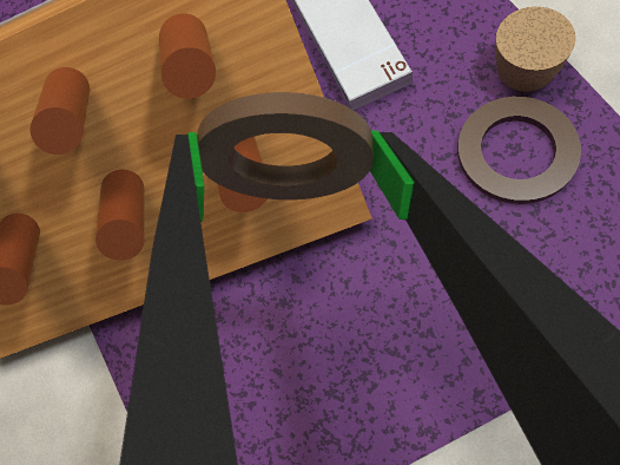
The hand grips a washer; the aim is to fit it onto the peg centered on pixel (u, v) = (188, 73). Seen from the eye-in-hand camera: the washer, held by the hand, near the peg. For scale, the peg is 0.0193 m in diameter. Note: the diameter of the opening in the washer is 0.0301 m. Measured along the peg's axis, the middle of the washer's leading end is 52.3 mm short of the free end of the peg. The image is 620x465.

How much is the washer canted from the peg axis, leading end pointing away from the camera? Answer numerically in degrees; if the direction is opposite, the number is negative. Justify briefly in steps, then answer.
If it were straight, the washer would be seen about 28° from end-on
It's seen about 59° from end-on
Its tail end leans 59 - 28 = 31° further from the camera, so its leading end points nearer to the camera
Answer: -31
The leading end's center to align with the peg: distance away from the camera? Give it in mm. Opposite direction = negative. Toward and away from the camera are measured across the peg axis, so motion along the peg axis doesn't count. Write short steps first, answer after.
Leading end at (282, 140), peg at (188, 73)
Gap along the axis ≈ 52.3 mm
Pushed straight on, it lands at (257, 73)
Its miss has a component of 18.5 px further from the camera
Scale that way ≈ 2.64 px/mm
Offset = 18.5 / 2.64 = 7.0 mm
Answer: -7.0
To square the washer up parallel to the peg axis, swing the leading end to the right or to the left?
Left
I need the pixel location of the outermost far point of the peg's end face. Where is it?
(195, 97)
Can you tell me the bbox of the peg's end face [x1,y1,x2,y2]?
[161, 47, 215, 98]
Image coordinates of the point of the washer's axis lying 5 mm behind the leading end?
(282, 155)
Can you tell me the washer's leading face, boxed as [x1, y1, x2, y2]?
[197, 91, 372, 180]
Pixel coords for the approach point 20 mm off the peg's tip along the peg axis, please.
(192, 95)
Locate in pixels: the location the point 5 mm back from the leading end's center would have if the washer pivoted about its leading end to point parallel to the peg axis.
(285, 148)
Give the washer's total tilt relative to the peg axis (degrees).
34°
